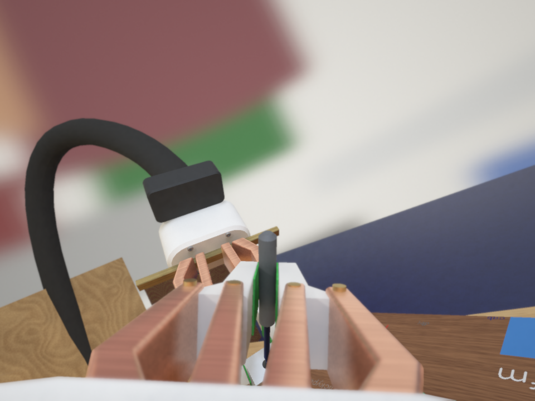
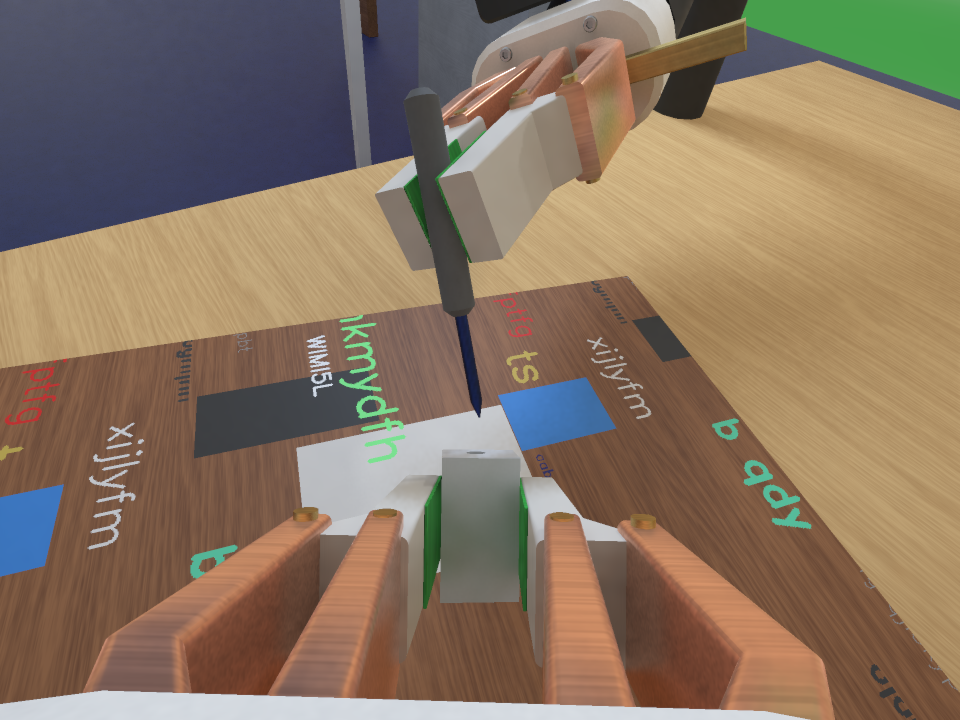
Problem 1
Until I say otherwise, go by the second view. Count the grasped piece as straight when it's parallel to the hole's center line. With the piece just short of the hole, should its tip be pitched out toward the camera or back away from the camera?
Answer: Out toward the camera

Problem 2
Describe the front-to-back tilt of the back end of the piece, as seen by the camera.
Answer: Leaning toward the camera

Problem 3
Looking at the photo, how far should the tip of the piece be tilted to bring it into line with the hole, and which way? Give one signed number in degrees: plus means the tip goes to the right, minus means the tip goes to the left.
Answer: -10°

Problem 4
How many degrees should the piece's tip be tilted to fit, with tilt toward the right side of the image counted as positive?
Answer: -10°

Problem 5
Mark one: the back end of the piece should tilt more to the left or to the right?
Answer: right

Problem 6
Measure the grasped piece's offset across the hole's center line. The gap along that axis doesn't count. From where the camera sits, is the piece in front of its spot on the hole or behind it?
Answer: behind

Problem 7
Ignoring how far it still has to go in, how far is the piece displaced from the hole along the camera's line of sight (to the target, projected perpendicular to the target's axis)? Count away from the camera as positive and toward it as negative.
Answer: +2.0 mm

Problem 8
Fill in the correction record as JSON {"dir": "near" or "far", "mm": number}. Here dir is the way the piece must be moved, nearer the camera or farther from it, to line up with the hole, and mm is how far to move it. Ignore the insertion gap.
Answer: {"dir": "near", "mm": 2.0}

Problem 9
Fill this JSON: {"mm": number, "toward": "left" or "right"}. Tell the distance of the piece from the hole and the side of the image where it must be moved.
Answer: {"mm": 0.9, "toward": "left"}

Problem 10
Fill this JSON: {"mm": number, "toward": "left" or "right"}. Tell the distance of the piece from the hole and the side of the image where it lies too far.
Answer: {"mm": 0.9, "toward": "right"}
